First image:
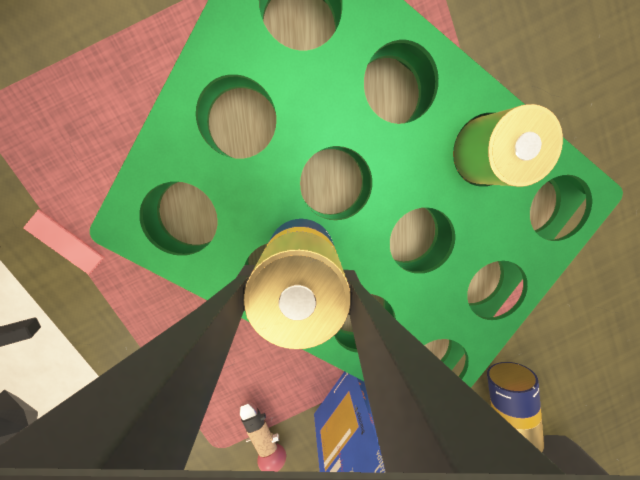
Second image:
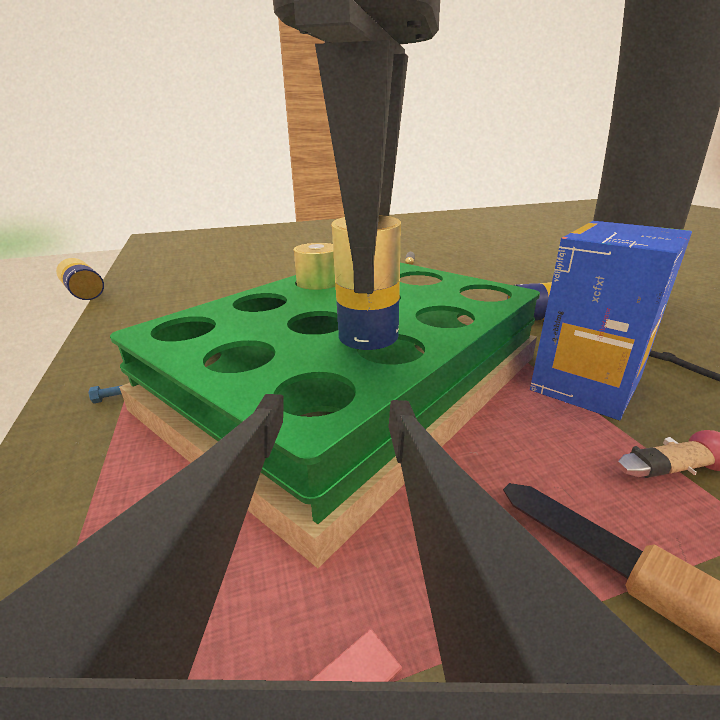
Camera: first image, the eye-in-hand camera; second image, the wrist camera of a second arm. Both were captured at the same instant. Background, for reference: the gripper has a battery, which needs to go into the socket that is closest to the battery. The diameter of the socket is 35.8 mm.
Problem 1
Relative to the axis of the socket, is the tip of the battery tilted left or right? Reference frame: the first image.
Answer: right
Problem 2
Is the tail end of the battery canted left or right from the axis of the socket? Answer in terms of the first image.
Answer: left
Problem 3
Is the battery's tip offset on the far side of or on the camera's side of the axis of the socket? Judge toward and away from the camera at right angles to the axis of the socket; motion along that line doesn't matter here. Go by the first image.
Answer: camera's side
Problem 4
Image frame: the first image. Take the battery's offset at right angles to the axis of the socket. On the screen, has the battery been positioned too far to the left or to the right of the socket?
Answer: It has been positioned too far to the right.
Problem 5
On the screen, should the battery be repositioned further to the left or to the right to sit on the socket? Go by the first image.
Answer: It should be repositioned further to the left.
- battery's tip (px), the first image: [301, 250]
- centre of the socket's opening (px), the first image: [278, 275]
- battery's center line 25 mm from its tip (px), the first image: [300, 266]
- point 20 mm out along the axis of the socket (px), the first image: [276, 290]
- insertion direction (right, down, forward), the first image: [-0.10, -0.22, 0.97]
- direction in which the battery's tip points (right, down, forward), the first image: [-0.04, -0.22, 0.97]
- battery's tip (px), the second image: [368, 335]
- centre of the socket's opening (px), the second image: [390, 347]
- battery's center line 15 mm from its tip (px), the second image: [368, 310]
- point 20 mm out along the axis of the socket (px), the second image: [391, 312]
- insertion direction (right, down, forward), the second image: [0.01, 0.88, 0.47]
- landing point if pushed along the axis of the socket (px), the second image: [368, 337]
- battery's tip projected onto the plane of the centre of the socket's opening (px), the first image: [301, 250]
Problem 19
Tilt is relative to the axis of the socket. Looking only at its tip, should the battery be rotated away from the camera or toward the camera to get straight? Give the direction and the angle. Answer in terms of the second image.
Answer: Toward the camera, 3°
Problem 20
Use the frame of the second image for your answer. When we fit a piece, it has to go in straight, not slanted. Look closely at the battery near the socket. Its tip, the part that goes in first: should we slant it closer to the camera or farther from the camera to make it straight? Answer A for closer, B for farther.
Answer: A
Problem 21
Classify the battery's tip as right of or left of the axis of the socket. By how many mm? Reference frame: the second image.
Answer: 12 mm left
